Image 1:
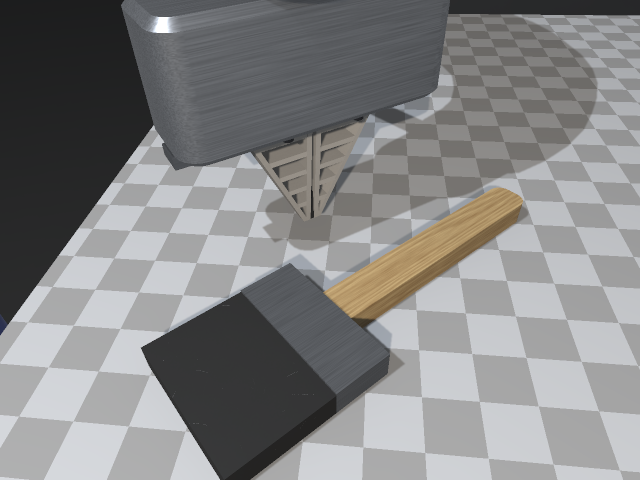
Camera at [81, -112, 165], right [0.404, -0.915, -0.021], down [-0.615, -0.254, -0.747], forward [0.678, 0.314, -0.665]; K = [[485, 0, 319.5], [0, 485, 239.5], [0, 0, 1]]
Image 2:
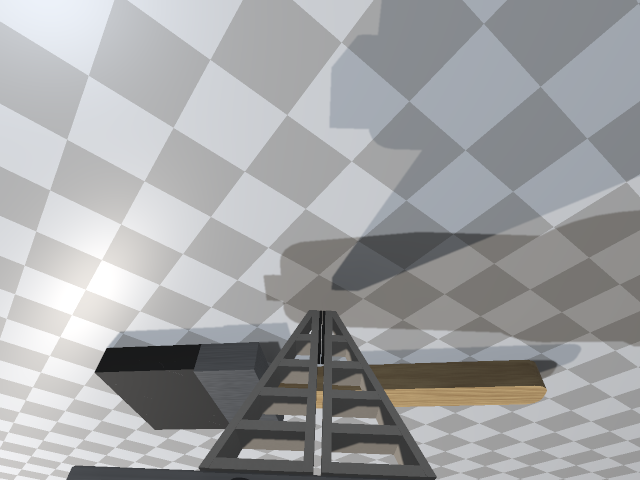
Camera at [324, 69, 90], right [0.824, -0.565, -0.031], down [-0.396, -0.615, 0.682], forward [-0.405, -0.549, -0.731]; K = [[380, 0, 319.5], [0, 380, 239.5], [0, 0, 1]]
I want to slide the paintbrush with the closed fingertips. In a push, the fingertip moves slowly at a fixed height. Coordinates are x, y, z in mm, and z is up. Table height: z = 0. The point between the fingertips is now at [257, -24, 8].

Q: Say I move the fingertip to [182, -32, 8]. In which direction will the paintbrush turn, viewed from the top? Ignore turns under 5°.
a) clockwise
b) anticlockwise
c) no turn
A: b
